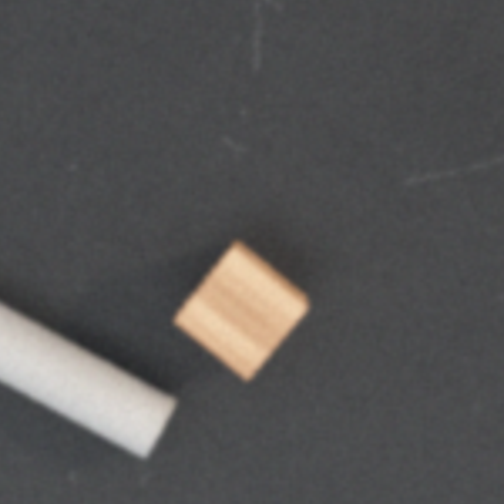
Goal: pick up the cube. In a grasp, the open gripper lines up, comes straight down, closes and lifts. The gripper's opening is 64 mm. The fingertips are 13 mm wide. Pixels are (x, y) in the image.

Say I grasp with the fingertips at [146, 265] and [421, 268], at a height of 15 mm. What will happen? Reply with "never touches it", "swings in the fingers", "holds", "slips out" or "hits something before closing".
slips out
